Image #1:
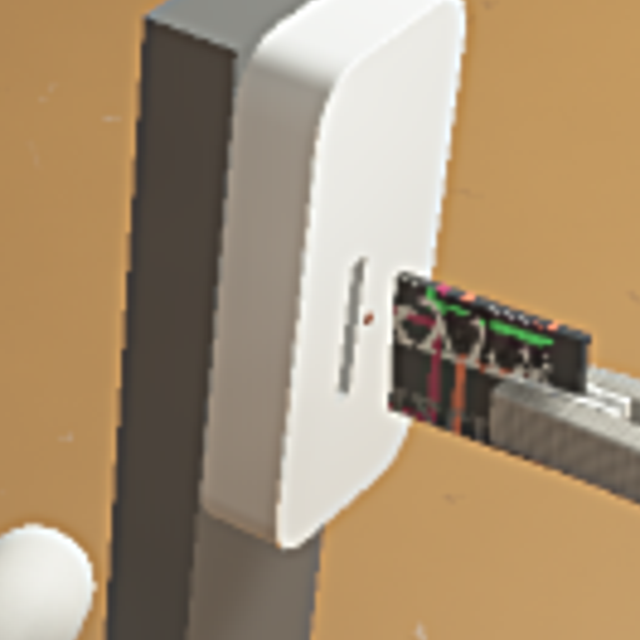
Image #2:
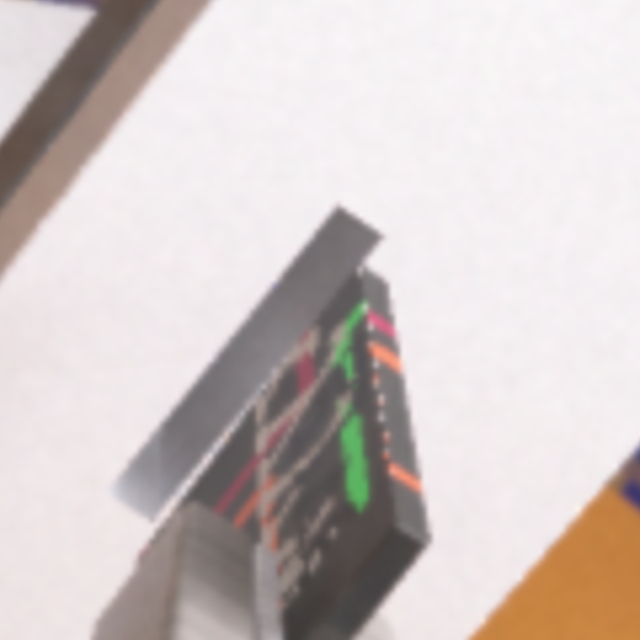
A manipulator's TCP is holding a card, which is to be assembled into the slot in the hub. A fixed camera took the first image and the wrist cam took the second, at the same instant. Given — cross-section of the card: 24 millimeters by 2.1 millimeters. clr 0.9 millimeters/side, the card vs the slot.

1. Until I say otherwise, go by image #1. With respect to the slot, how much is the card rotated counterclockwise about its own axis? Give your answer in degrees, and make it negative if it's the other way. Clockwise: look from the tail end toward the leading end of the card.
1
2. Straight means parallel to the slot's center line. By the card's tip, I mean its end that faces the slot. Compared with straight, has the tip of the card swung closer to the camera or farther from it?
farther
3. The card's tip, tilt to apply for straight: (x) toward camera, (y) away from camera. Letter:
x
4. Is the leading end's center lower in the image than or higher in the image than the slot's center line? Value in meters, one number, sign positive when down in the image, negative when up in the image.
-0.001
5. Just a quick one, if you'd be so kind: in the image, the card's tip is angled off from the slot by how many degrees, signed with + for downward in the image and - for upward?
+3°
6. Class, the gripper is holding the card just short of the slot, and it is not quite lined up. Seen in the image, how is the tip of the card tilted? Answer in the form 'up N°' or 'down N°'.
down 3°
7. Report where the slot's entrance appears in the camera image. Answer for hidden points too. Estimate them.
(350, 331)
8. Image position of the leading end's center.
(394, 340)
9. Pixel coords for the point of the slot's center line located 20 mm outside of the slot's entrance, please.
(463, 379)
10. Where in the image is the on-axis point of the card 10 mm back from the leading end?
(451, 360)
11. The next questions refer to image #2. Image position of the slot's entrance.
(242, 366)
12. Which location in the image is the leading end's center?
(260, 419)
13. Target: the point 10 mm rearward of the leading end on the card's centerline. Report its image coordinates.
(263, 498)
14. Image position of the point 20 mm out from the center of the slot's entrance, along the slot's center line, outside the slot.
(235, 538)
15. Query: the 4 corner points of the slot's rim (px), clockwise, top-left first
(336, 203), (385, 235), (152, 522), (104, 493)
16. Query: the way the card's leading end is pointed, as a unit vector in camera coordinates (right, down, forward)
[-0.02, -0.28, 0.96]
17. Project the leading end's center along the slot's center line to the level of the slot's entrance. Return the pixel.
(261, 362)
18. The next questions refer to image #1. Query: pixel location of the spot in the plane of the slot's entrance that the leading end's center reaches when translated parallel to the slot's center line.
(354, 323)
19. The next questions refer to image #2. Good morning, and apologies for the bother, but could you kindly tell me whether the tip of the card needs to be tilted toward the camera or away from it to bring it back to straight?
Toward
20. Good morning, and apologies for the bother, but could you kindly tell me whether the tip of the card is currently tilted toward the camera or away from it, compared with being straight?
Away
